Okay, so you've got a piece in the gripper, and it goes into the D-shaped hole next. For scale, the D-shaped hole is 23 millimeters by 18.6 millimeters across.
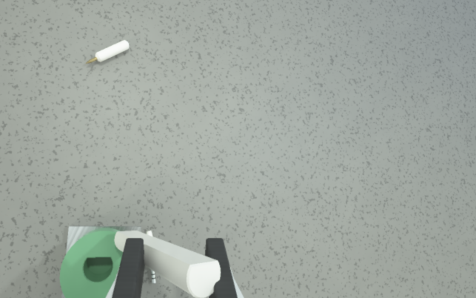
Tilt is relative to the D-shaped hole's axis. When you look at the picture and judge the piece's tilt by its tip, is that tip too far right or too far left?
The tip is too far left.

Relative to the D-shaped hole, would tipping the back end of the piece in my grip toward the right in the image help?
No

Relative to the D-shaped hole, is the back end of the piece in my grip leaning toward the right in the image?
Yes

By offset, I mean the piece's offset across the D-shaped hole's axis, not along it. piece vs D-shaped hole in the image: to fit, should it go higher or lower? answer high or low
low

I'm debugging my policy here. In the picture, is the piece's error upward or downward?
Upward

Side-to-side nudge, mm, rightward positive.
-21 mm

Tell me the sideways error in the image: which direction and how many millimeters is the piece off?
Right, 21 mm

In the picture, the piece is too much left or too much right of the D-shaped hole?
Too much right

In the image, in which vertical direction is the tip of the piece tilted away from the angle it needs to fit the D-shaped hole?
Up

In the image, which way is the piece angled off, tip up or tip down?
Tip up
